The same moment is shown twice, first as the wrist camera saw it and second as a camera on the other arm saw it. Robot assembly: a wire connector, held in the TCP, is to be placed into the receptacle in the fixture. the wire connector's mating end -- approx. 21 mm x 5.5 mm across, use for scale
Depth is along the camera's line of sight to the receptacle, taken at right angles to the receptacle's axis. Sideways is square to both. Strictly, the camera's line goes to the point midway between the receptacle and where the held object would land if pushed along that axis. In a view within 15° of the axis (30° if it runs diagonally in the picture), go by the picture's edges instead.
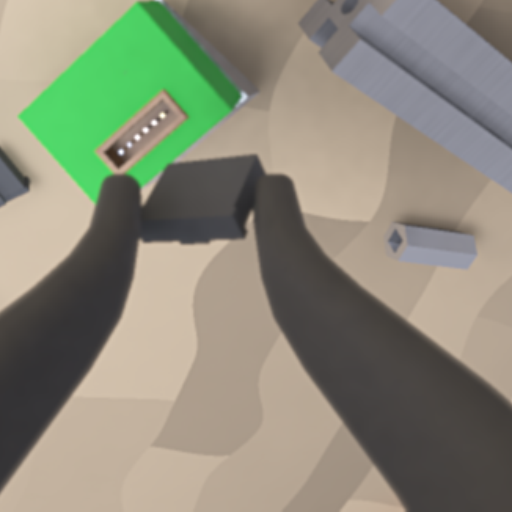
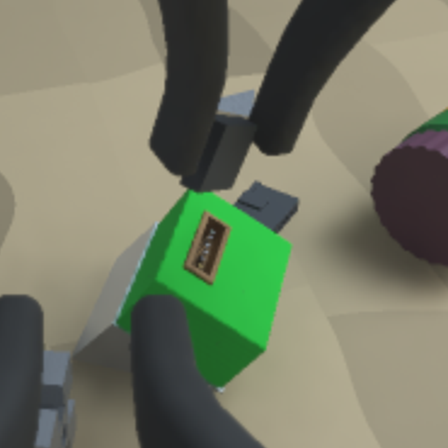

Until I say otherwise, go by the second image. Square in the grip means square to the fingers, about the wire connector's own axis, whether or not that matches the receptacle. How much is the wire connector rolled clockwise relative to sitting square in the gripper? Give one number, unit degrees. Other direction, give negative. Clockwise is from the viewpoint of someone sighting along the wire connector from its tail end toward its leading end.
-25
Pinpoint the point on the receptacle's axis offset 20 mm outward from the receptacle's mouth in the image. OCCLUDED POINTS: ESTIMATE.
(248, 203)
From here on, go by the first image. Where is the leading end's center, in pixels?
(216, 167)
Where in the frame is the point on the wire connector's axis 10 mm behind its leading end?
(199, 201)
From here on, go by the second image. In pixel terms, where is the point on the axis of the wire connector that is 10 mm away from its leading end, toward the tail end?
(221, 149)
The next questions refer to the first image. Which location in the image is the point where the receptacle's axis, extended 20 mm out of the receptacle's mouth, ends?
(116, 153)
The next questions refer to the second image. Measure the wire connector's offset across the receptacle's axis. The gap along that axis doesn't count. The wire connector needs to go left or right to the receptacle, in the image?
Right
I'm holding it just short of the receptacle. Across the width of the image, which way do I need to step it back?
To the right.
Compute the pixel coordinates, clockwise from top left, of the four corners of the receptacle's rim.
(209, 216), (226, 227), (210, 276), (191, 264)
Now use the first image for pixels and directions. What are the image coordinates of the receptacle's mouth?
(140, 135)
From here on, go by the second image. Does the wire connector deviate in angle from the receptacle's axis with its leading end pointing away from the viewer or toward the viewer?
toward
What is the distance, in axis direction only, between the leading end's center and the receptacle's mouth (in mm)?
32
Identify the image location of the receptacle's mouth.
(209, 245)
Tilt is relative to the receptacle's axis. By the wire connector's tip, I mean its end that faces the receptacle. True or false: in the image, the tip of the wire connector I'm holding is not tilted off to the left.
True
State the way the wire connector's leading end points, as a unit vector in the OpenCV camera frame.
[-0.34, 0.89, 0.30]
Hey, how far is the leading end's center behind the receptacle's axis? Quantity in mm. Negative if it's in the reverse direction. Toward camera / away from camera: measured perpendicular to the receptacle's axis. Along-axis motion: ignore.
-22
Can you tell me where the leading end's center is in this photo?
(206, 187)
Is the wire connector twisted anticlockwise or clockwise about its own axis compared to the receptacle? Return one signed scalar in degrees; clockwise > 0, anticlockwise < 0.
25
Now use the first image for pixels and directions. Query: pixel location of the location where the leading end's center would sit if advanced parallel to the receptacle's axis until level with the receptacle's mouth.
(235, 135)
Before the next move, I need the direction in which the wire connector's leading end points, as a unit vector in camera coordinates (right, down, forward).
[0.35, -0.61, 0.72]
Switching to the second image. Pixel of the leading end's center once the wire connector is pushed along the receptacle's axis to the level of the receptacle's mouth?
(144, 258)
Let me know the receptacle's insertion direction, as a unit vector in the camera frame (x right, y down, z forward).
[-0.43, 0.58, 0.69]
